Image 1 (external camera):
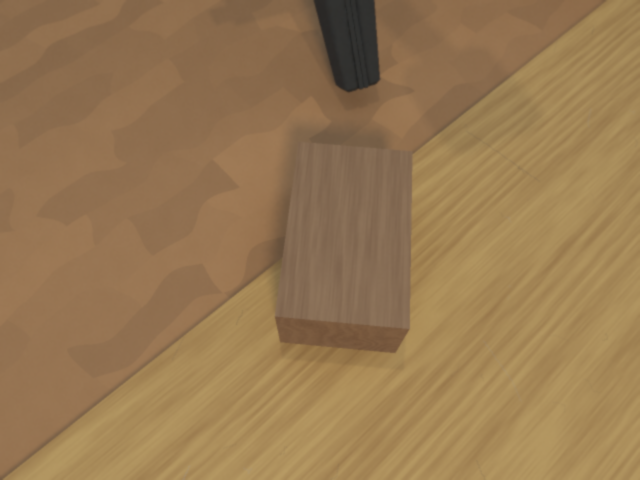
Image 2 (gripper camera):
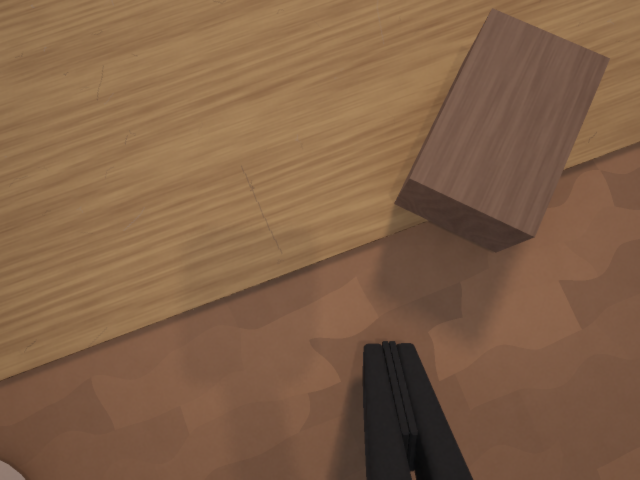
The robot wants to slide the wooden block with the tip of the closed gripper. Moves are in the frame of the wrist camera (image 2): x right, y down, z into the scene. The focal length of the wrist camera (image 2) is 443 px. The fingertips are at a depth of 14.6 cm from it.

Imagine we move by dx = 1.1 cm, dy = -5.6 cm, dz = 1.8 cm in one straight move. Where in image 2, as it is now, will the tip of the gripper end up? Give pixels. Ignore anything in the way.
(408, 192)

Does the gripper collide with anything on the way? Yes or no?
Yes
